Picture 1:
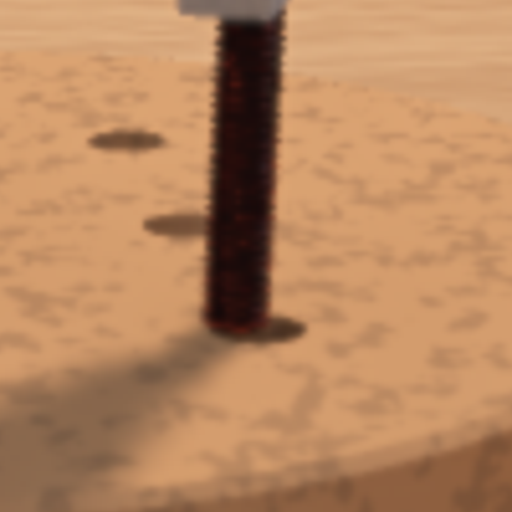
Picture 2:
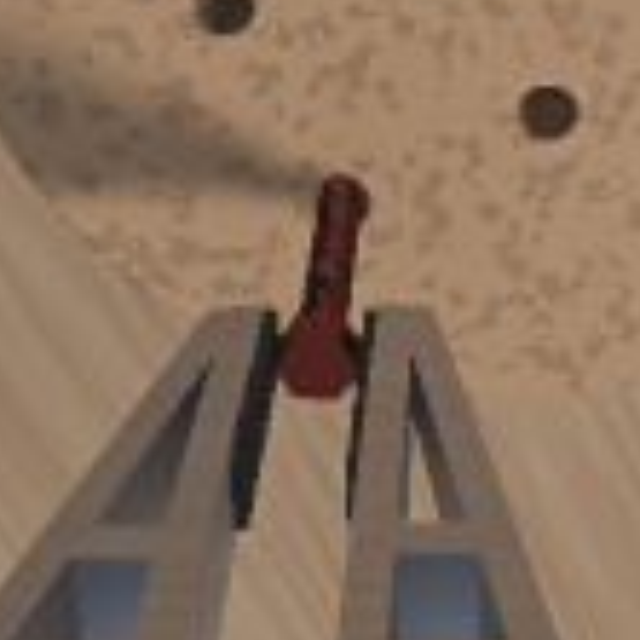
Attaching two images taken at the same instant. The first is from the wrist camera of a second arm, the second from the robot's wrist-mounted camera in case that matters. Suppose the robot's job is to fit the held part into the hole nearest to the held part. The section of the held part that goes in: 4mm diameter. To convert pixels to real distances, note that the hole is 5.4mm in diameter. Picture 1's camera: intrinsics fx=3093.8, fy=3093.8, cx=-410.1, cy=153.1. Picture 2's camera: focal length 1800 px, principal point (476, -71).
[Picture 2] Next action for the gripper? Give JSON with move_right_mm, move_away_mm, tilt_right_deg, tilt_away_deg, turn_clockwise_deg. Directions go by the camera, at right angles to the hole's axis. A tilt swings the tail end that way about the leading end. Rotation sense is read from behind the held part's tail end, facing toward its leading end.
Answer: {"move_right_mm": 0.1, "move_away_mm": 1.3, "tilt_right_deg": 0, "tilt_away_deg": -3, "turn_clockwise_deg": 0}
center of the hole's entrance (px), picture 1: (257, 328)
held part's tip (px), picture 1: (234, 322)
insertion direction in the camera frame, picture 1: [0.05, 0.96, 0.26]
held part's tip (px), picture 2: (341, 192)
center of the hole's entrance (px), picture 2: (341, 204)
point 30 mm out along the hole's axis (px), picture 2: (309, 410)
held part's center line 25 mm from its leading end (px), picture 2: (316, 369)
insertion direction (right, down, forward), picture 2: [0.01, -0.36, 0.93]
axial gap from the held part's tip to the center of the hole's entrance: 0.2 mm
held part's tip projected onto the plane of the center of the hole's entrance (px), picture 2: (342, 190)
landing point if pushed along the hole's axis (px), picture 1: (234, 326)

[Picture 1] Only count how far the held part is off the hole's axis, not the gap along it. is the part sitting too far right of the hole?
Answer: no

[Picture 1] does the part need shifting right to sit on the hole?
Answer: yes

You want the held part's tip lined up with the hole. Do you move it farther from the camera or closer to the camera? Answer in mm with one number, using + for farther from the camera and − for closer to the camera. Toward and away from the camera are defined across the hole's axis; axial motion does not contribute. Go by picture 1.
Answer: -0.4
